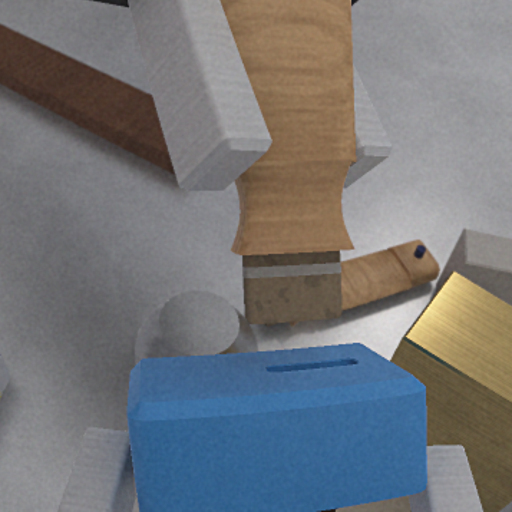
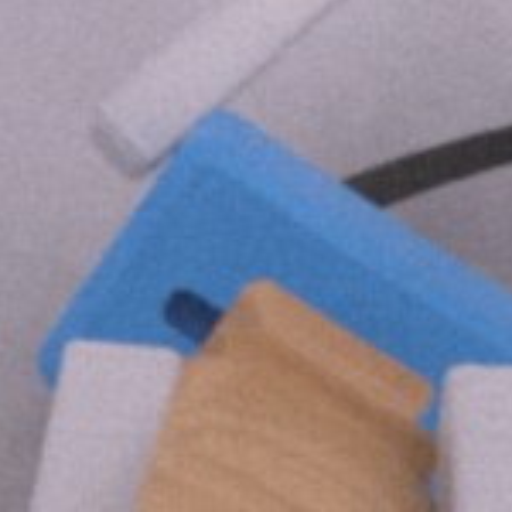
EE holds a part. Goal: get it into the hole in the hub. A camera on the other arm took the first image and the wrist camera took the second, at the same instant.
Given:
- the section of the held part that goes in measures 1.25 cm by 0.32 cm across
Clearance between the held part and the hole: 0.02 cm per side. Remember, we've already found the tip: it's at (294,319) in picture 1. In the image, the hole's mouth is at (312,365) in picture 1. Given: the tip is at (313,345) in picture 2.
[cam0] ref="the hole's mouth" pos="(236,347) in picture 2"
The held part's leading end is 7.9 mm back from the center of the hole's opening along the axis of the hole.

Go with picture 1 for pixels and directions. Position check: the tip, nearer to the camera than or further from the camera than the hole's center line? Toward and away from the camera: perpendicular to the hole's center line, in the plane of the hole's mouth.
Nearer

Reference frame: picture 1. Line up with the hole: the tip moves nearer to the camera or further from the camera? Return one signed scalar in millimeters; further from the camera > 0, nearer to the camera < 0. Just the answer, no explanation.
6.3
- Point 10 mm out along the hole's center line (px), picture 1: (309,295)
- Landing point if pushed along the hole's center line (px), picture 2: (314,315)
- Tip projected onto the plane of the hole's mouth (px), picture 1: (297,378)

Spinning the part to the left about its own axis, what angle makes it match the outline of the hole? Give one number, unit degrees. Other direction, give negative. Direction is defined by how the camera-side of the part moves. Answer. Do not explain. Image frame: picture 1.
0.0
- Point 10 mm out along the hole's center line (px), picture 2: (227,387)
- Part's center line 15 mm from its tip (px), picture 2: (310,414)

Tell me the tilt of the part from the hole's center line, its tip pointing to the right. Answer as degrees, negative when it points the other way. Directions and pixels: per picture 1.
0.0
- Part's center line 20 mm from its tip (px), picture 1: (288,162)
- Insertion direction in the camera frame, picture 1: [0.03, 1.00, -0.07]

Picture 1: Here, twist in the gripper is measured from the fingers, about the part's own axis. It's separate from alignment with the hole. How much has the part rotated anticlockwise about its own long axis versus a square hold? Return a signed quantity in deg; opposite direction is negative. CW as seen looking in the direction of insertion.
-31.4
